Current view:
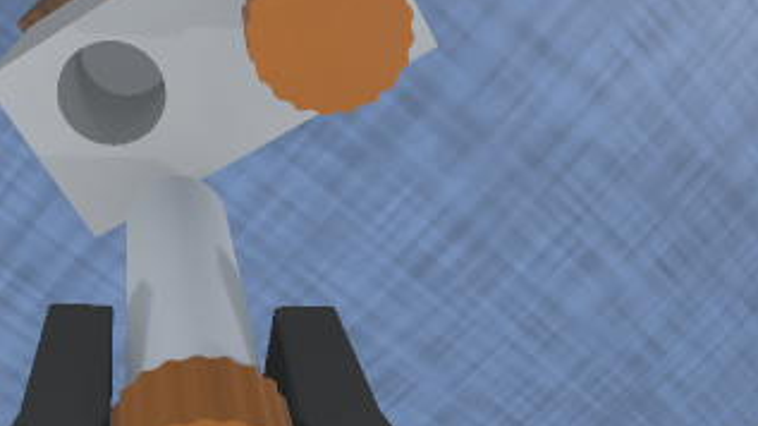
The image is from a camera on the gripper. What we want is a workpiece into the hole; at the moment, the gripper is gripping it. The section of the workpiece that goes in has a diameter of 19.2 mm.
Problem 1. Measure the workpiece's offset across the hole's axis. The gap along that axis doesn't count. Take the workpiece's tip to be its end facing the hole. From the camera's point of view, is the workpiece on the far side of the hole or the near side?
The far side

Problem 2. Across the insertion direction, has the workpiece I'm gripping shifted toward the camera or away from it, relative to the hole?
It has shifted away from the camera.

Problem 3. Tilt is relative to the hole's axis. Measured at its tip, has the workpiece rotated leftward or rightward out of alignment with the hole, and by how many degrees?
Leftward, 5°

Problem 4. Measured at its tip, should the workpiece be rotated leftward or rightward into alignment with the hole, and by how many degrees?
Rightward, 5°
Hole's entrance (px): (111, 94)
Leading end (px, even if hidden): (176, 218)
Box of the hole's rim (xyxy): [56, 40, 165, 145]
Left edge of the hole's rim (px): (57, 83)
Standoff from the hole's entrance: 7.2 mm
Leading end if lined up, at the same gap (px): (106, 105)
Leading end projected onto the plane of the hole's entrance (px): (177, 202)
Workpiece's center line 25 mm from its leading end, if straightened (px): (170, 283)
